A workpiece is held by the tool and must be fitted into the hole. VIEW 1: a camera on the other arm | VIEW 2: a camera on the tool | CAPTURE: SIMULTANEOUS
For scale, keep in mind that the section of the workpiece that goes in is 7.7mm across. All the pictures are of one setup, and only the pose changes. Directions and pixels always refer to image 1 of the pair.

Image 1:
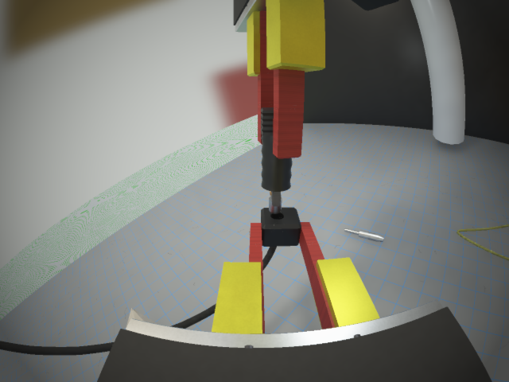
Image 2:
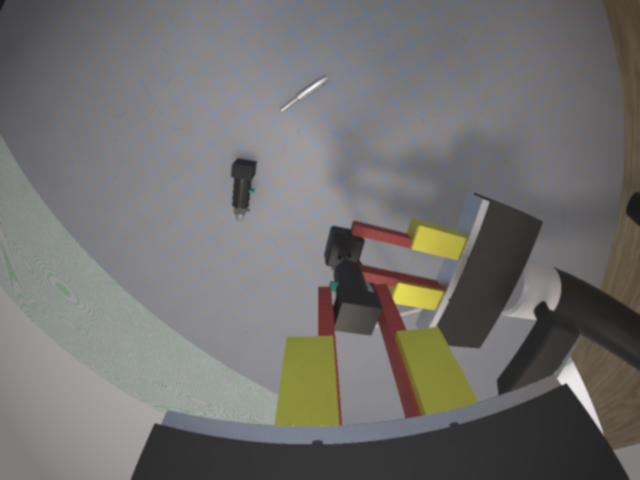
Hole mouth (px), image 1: (277, 215)
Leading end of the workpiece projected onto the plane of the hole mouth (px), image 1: (274, 215)

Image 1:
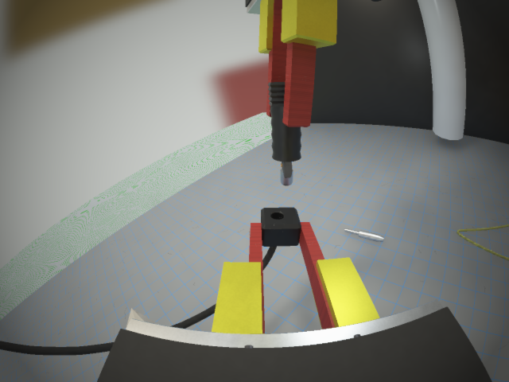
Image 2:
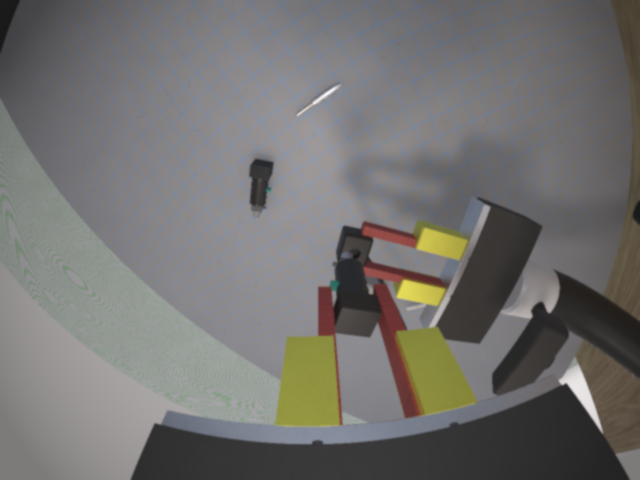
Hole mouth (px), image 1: (277, 215)
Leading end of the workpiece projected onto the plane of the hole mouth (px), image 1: (284, 207)

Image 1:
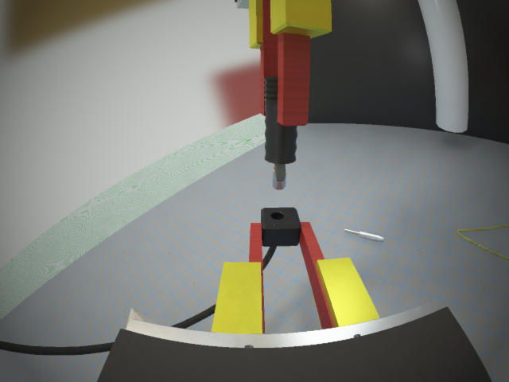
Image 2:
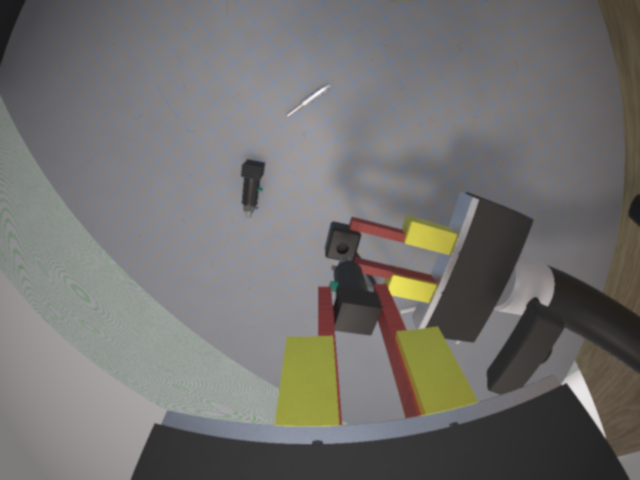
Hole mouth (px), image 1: (277, 215)
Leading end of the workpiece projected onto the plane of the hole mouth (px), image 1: (277, 215)

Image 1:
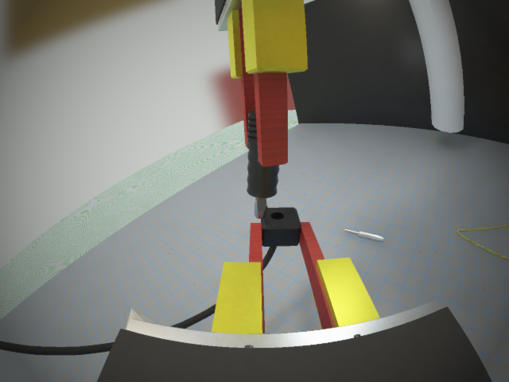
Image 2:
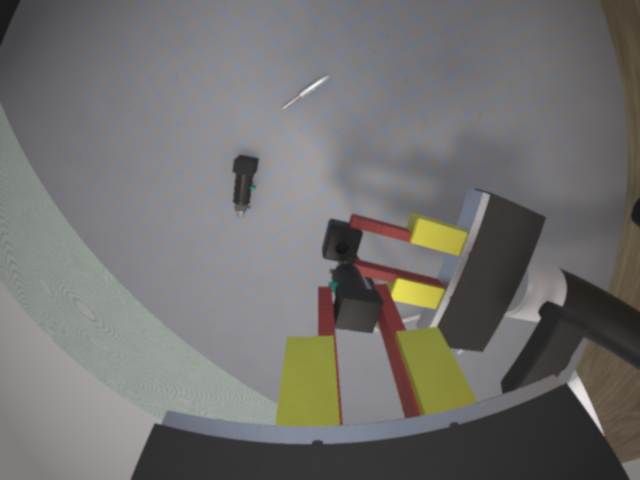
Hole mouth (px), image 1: (277, 215)
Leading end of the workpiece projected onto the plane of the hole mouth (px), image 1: (260, 218)

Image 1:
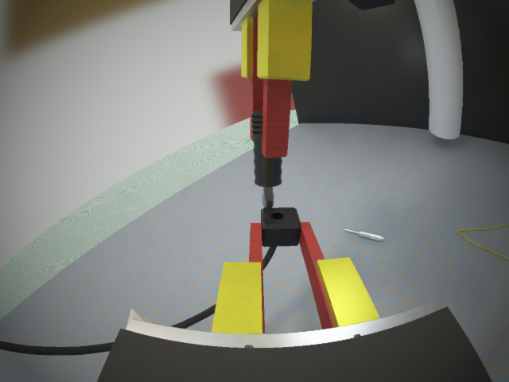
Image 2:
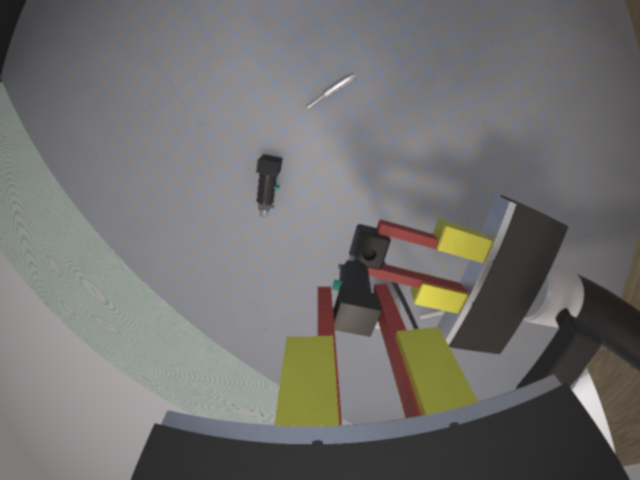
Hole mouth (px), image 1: (277, 215)
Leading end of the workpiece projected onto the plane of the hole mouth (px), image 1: (268, 206)
